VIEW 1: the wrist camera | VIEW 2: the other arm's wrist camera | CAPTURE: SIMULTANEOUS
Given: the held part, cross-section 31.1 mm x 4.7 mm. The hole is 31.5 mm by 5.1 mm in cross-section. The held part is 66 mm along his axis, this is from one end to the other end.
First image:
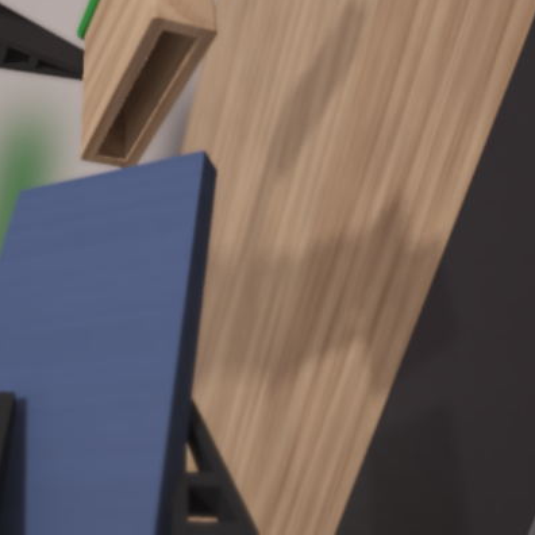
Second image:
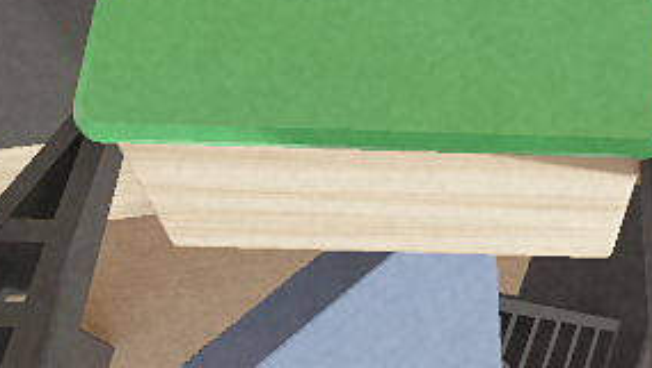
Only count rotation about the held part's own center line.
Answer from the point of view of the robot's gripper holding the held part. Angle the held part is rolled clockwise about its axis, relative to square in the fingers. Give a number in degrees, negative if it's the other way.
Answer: -28

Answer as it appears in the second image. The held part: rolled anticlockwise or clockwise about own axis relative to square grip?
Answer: Clockwise
